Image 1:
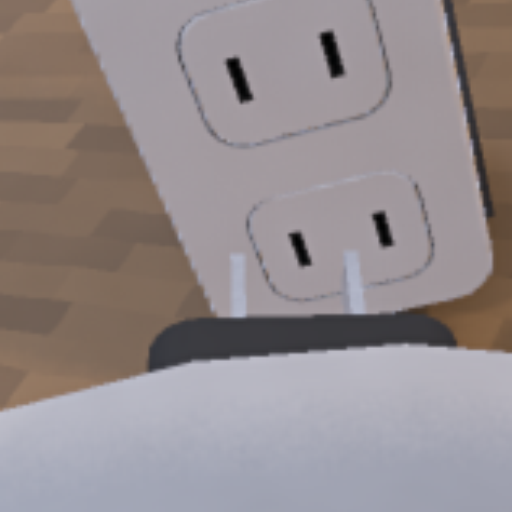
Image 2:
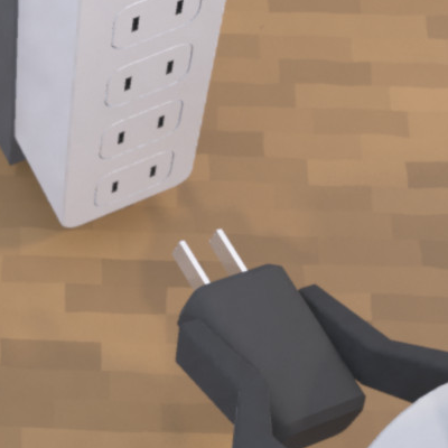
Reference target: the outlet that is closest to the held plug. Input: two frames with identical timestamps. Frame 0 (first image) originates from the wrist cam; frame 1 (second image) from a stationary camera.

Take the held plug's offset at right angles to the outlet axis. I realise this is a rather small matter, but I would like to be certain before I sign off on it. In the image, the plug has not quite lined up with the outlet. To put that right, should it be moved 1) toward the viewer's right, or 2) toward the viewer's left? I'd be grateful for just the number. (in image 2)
1
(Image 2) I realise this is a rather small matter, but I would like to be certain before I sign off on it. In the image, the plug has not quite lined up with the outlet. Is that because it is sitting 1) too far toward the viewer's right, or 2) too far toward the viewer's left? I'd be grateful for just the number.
2
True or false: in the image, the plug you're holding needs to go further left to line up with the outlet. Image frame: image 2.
False
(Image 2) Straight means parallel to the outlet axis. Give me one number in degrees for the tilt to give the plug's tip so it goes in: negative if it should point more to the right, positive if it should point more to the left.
-2°
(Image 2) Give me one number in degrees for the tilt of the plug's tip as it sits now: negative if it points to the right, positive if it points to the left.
+2°
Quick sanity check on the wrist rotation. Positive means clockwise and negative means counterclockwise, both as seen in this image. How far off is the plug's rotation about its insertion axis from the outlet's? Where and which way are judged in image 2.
17°
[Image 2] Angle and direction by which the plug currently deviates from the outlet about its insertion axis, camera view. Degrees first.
17° clockwise
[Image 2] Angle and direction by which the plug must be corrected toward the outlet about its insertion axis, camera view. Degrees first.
17° counterclockwise
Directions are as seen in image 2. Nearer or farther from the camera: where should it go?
nearer
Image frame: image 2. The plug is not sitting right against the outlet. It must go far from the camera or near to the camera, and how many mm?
Near to the camera, by 4 mm.
